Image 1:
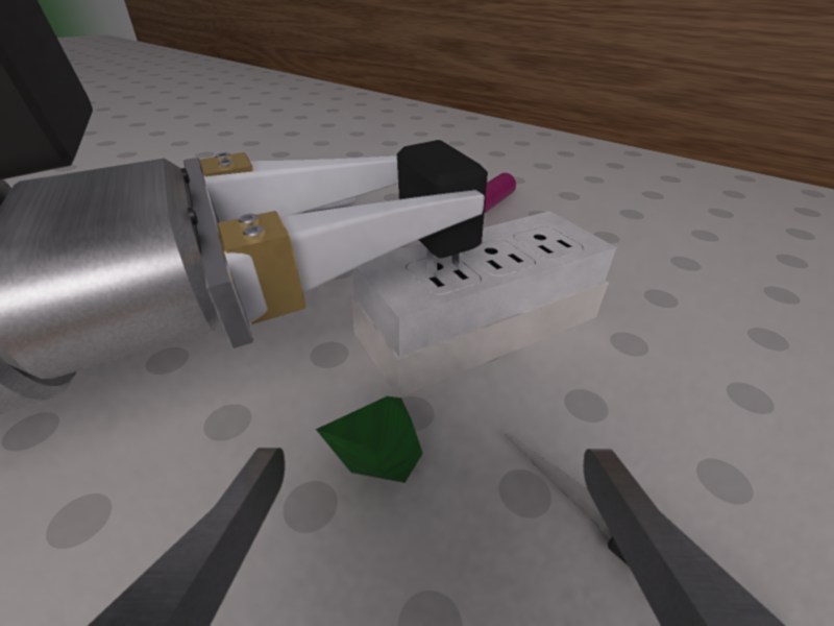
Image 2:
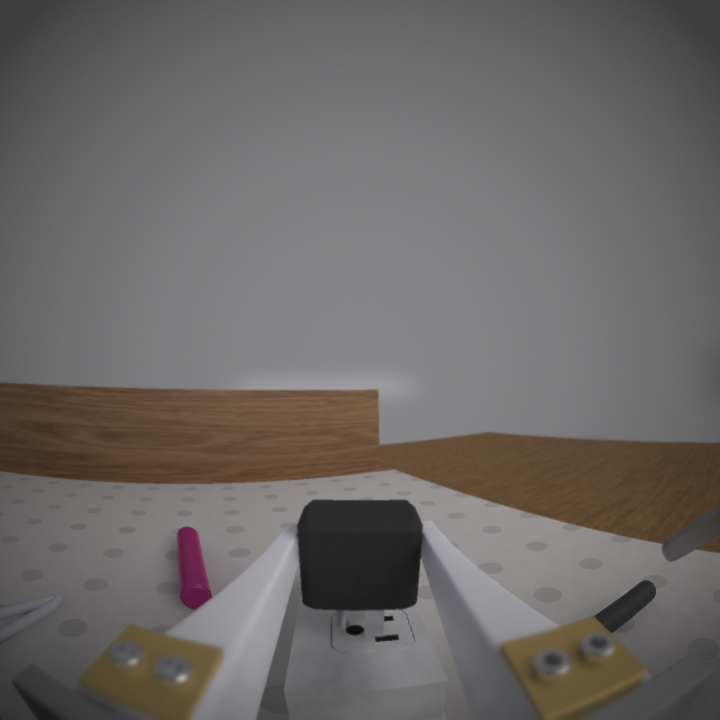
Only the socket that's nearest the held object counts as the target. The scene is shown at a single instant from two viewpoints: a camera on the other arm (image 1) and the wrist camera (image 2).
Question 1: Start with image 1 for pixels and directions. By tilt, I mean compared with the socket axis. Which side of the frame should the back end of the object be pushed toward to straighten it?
Right
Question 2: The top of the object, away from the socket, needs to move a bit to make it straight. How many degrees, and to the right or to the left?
2° to the right
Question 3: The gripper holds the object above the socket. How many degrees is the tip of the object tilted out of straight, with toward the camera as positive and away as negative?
-3°
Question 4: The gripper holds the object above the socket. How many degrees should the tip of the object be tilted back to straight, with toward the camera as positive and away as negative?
+3°
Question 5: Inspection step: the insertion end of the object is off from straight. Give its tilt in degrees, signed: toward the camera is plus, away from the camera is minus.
-3°
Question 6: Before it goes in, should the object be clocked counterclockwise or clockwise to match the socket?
counterclockwise
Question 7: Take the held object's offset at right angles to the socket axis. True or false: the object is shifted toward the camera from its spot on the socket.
False
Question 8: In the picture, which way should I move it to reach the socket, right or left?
right
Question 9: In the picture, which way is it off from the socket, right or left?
left
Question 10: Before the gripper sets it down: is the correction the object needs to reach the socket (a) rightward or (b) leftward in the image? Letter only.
a
